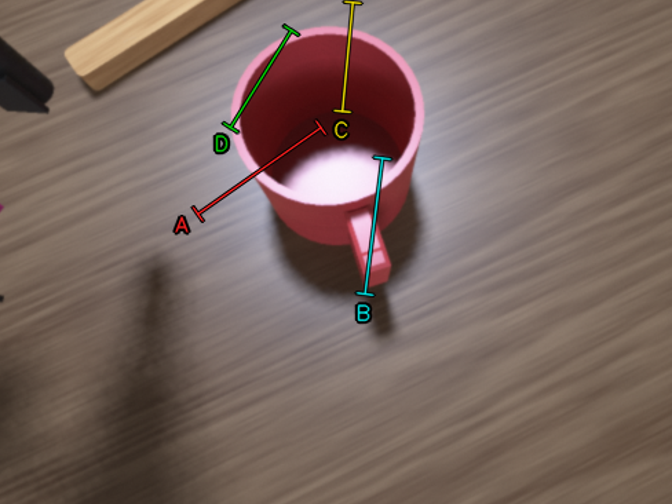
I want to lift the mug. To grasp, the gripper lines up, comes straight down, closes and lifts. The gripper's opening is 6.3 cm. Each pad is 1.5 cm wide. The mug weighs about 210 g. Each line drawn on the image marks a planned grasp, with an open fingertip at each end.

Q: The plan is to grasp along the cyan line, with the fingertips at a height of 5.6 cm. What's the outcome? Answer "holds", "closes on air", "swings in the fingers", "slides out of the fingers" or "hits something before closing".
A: holds
